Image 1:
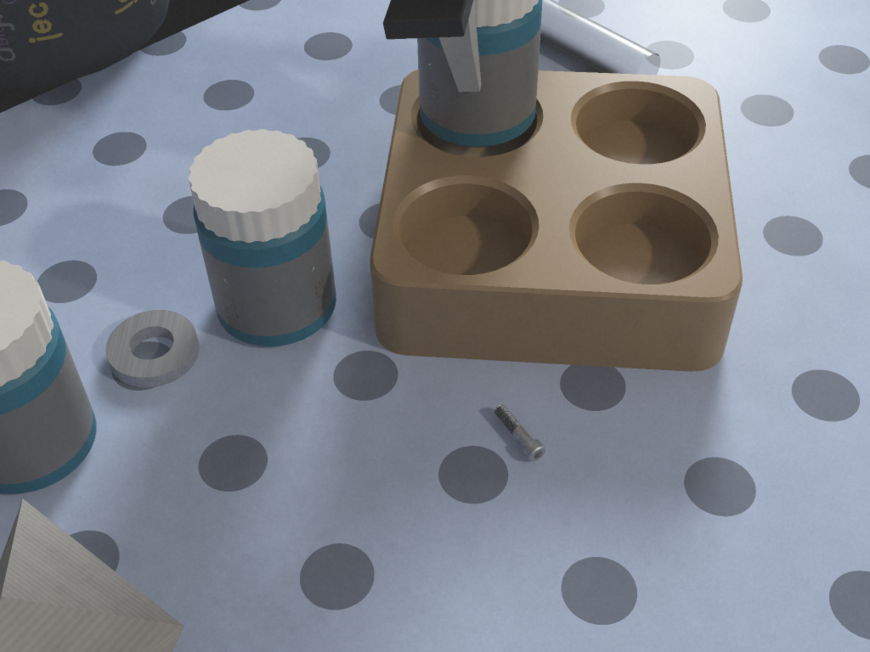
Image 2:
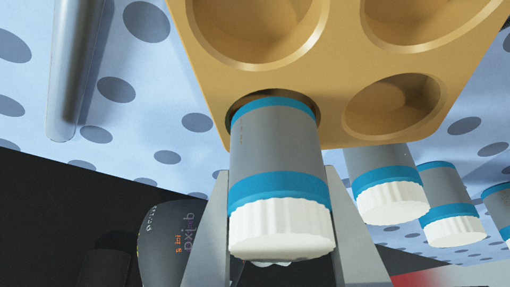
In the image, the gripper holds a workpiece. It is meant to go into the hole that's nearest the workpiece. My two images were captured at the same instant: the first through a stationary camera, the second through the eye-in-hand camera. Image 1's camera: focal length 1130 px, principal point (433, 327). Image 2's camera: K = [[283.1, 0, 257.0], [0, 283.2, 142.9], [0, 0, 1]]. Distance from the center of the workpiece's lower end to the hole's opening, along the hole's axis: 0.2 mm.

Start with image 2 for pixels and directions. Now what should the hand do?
It's lined up and straight, so push it straight in.
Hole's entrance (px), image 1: (476, 114)
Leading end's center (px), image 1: (477, 114)
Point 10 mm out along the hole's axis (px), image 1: (477, 91)
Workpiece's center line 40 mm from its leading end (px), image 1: (478, 15)
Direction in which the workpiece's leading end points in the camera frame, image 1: [0.02, 0.67, 0.74]
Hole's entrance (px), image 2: (272, 123)
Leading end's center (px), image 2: (272, 123)
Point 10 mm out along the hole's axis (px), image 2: (273, 139)
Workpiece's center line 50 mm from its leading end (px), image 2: (279, 222)
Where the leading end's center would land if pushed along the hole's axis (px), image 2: (272, 123)
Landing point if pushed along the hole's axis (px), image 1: (477, 114)
